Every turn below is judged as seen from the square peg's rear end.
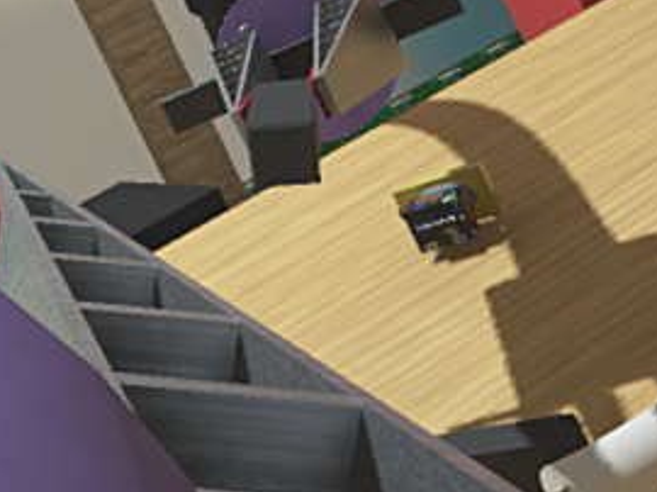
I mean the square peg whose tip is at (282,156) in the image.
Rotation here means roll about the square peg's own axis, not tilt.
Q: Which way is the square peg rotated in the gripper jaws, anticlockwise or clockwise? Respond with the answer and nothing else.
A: anticlockwise
